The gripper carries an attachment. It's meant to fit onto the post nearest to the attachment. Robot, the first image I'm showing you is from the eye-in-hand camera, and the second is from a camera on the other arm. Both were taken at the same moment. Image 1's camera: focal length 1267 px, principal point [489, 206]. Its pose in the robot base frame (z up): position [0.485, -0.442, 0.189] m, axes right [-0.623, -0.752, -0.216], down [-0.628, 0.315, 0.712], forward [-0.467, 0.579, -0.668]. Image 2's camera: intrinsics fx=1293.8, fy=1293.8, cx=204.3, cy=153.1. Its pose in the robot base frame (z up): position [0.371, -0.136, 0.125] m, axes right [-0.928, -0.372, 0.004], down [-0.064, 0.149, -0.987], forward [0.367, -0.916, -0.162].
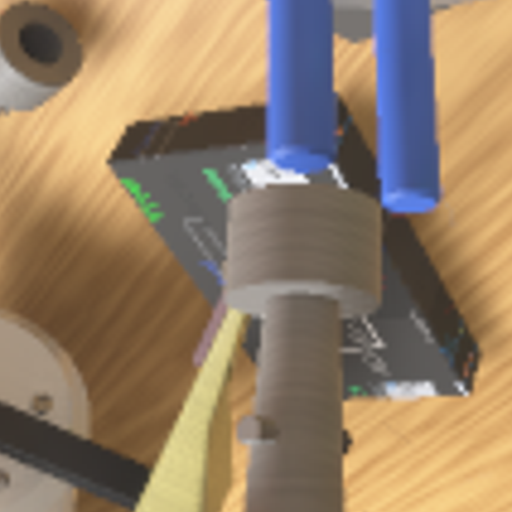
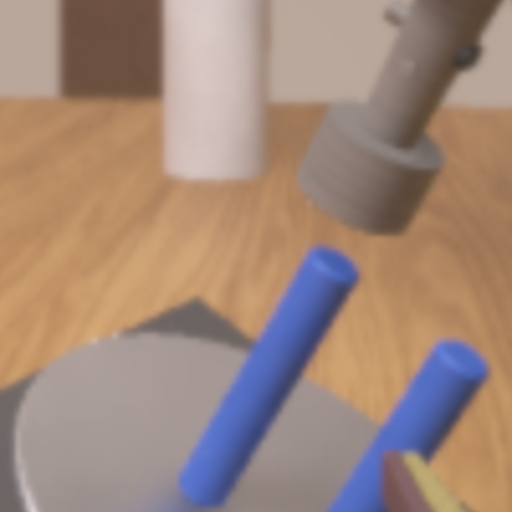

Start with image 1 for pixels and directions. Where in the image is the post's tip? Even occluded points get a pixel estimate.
[302, 163]

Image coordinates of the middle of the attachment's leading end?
[306, 207]

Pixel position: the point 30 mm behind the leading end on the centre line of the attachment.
[296, 441]

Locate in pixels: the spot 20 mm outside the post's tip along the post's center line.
[305, 306]

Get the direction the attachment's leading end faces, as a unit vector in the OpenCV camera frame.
[-0.01, -0.95, 0.32]

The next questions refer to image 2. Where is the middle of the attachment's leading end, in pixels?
[351, 200]

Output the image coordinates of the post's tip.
[336, 261]

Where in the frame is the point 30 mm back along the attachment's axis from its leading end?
[438, 35]

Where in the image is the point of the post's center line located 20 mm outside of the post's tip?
[398, 156]

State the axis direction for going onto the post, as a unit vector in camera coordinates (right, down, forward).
[-0.43, 0.82, 0.38]

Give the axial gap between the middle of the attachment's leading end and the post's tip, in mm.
8.2 mm

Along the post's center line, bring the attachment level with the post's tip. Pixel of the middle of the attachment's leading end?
[327, 242]

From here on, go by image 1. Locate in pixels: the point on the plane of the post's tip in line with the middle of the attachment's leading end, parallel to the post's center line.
[305, 148]

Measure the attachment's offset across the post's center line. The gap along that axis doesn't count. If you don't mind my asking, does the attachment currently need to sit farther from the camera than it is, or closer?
farther

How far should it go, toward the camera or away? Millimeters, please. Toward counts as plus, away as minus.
-5.5 mm

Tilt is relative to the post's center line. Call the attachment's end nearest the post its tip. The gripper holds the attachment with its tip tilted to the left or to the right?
The tip is tilted to the right.

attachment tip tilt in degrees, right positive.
3
